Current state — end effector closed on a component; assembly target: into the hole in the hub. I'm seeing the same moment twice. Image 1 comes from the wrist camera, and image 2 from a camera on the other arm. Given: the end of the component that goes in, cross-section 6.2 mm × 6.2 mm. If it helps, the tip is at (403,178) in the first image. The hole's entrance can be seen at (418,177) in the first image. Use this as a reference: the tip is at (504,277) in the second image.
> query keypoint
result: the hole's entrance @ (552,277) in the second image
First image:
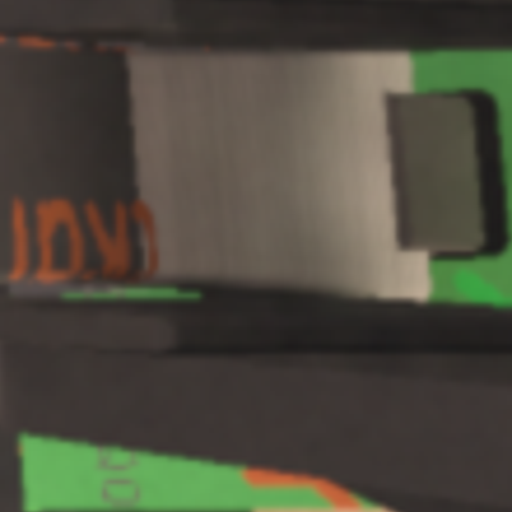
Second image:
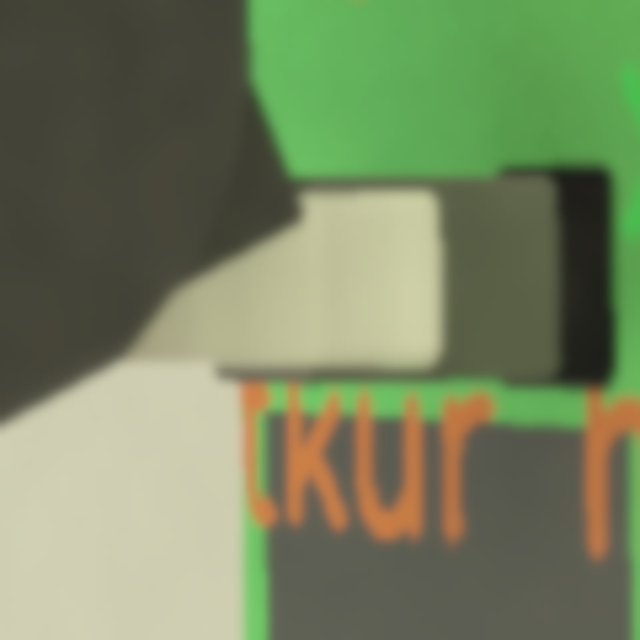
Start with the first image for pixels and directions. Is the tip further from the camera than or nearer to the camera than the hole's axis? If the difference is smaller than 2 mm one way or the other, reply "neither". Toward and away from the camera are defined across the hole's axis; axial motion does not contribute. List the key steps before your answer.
The first image: tip at (403,178), hole at (418,177)
The second image: tip at (504,277), hole at (552,277)
Let g be the gap along the axis, d the offset away from the first image's camera, and s the offset downward in the first image
s ≈ 0.1 mm
In the first image it looks 0.6 mm out along the axis: 0.32 g + 0.95 d = 0.6
In the second image it looks 1.4 mm out along the axis: 0.84 g + 0.04 d - 0.54 s = 1.4
Solving: g = 1.7 mm, d = 0.0 mm
So: neither
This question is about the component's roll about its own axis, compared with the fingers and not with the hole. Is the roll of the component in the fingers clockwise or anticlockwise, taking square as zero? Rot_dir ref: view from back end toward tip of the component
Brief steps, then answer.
Across its tip, its midline runs from (397,103) to (410,253)
Square in the fingers, that would run from (403,103) to (403,254)
So it's rolled about 5° anticlockwise
So: Anticlockwise
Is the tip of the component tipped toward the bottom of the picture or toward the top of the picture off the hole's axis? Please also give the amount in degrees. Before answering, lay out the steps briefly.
Tip at (403,178)
30 mm back along its center line: (95,166)
If it were straight, that would be at (101,173)
The difference has a component of 6.9 px toward the top of the picture
At about 28.92 px/mm, that's 6.9 / 28.92 = 0.2 mm
Its back end leans asin(0.2 / 30) = 0° that way
So: 0°
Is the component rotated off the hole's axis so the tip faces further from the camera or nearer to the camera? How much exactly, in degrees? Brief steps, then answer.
If it were straight, the component would be seen about 19° from end-on
It's seen about 19° from end-on
Its back end leans 19 - 19 = 0°
So: 0°
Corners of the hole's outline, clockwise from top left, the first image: (331,103), (493,90), (508,253), (345,261)
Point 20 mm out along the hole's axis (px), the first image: (232,173)
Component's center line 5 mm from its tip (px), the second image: (361,279)
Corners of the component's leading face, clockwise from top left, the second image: (450,179), (557,174), (561,380), (454,376)
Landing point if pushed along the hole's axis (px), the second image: (553,277)
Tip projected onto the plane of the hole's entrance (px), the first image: (418,178)
